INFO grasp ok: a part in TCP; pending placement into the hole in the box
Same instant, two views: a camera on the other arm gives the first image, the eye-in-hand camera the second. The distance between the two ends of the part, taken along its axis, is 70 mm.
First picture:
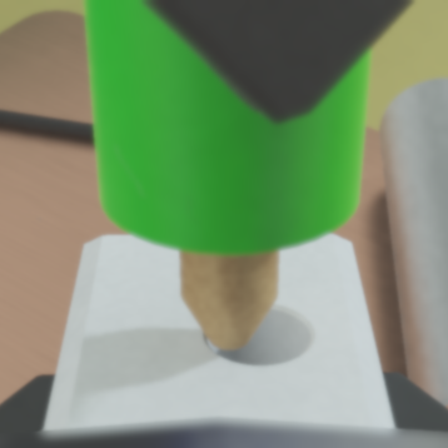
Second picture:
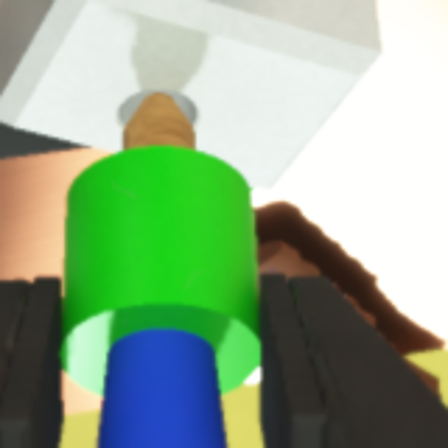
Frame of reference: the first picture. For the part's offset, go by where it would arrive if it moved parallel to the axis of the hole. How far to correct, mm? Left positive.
-2 mm

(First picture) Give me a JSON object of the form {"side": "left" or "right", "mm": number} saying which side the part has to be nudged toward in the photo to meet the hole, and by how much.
{"side": "right", "mm": 2}

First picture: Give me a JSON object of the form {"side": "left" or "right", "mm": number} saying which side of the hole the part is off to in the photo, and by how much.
{"side": "left", "mm": 2}

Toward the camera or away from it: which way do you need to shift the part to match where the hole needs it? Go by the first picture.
Away

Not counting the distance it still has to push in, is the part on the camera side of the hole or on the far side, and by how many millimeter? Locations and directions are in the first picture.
On the camera side, 1 mm.
